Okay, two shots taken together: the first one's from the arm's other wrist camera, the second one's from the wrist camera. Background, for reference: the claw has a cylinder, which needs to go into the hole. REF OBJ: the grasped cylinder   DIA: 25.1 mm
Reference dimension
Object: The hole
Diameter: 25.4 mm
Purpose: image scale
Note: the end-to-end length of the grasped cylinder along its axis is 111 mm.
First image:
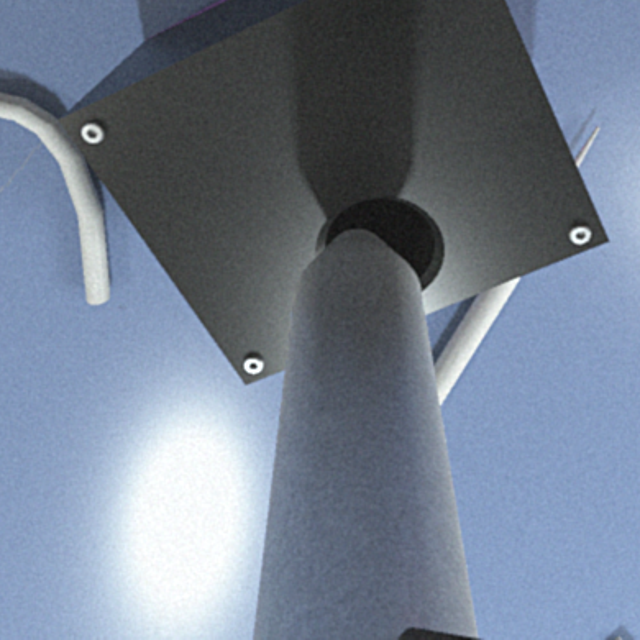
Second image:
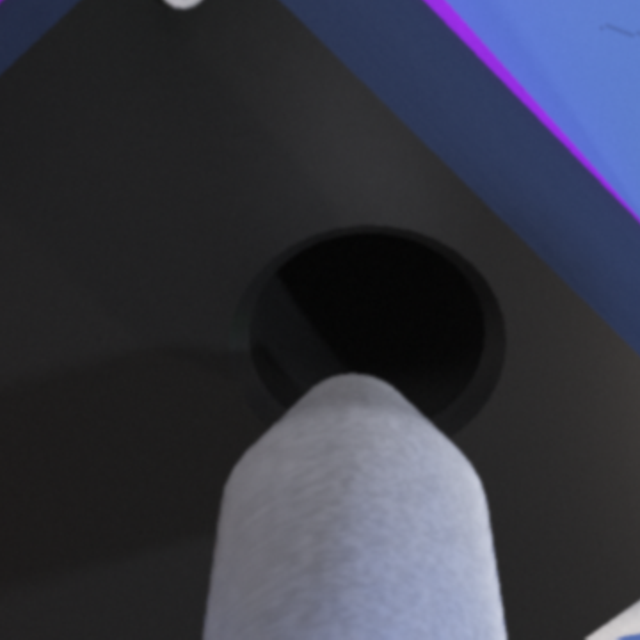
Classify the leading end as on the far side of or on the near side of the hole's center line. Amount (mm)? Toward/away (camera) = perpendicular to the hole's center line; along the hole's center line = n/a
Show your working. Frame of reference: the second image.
The second image: leading end at (353,424), hole at (367,347)
The first image: leading end at (356,253), hole at (380,252)
Let g be the gap along the axis, d the offset away from the second image's camera, and s the offset to the right in the second image
s ≈ -2.0 mm
In the second image it looks 7.6 mm out along the axis: 0.56 g + 0.83 d + 0.01 s = 7.6
In the first image it looks 0.1 mm out along the axis: 0.59 g - 0.22 d + 0.78 s = 0.1
Solving: g = 5.0 mm, d = 5.8 mm
Answer: far side, 5.8 mm
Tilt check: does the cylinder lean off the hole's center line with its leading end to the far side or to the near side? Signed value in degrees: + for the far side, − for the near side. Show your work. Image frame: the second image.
Leading end at (353,424)
20 mm back along its center line: (353,560)
If it were straight, that would be at (358,565)
The difference has a component of 5.1 px to the near side
At about 8.9 px/mm, that's 5.1 / 8.9 = 0.6 mm
Its back end leans asin(0.6 / 20) = 2° that way, so its leading end points to the far side
Answer: 2
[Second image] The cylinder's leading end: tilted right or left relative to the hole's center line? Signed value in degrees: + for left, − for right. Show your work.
Leading end at (353,424)
20 mm back along its center line: (353,560)
If it were straight, that would be at (358,565)
The difference has a component of 4.6 px left
At about 11.11 px/mm, that's 4.6 / 11.11 = 0.4 mm
Its back end leans asin(0.4 / 20) = 1° that way, so its leading end points right
Answer: -1
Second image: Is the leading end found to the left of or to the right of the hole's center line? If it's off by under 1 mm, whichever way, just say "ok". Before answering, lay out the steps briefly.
Leading end at (353,424), hole at (367,347)
Gap along the axis ≈ 5.0 mm
Pushed straight in, it lands at (351,395)
Its miss has a component of 18.4 px left
Scale that way ≈ 9.37 px/mm
Offset = 18.4 / 9.37 = 2.0 mm
Answer: left
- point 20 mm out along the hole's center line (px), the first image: (381,314)
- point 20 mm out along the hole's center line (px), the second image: (375,473)
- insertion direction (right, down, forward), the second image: [-0.01, -0.34, 0.94]
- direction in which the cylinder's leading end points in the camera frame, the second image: [0.01, -0.31, 0.95]
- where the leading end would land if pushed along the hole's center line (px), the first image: (357,239)
